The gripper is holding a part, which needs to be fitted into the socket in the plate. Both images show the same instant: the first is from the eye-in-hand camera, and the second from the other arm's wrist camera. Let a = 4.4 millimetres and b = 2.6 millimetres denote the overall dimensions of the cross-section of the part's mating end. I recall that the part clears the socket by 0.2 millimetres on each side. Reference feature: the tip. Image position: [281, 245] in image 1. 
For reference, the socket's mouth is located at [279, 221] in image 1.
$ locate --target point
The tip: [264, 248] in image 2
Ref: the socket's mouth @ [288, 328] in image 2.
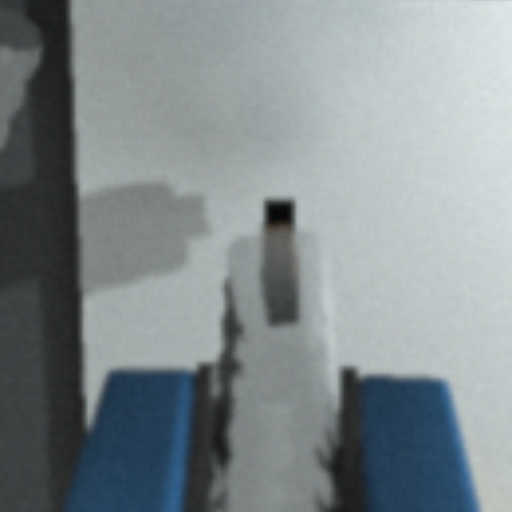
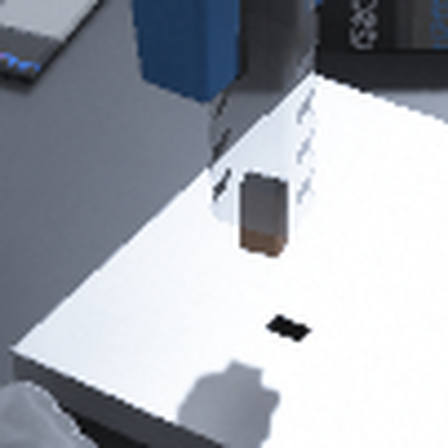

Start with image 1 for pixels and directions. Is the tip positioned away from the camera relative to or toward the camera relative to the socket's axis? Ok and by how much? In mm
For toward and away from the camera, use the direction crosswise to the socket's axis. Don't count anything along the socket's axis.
Toward, 3.3 mm
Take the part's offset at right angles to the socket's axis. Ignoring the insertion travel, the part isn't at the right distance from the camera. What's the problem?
It's too close to the camera.
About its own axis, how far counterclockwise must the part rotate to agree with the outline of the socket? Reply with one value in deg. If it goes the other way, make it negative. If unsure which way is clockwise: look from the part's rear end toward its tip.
-9.7
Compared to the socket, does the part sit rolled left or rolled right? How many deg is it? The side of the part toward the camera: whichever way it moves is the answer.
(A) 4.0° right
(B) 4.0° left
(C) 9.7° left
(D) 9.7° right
C
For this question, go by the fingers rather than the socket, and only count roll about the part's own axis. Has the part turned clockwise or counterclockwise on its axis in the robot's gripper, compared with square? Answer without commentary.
Counterclockwise
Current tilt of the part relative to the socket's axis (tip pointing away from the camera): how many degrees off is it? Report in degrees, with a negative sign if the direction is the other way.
-0.3
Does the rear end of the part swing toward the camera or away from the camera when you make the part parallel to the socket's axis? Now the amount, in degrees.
Toward, 0.3°
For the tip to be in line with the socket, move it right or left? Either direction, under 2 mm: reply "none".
none
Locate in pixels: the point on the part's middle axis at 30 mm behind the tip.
[275, 479]
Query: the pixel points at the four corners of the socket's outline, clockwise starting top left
[263, 198], [296, 199], [294, 244], [262, 243]
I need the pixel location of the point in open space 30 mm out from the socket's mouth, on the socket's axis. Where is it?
[274, 425]
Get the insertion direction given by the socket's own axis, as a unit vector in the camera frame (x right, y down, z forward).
[0.01, -0.40, 0.92]
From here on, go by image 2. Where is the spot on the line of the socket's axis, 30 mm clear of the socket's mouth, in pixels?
[287, 103]
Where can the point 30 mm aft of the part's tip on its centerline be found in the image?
[260, 12]
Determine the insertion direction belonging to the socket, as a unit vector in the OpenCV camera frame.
[0.03, 0.70, 0.71]
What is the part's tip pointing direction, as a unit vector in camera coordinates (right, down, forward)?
[0.03, 0.70, 0.72]
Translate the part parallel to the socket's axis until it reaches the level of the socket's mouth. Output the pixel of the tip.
[265, 316]
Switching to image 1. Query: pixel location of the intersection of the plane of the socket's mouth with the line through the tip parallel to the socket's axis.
[282, 191]
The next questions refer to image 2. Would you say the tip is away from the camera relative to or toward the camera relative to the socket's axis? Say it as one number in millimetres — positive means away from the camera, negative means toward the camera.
2.0
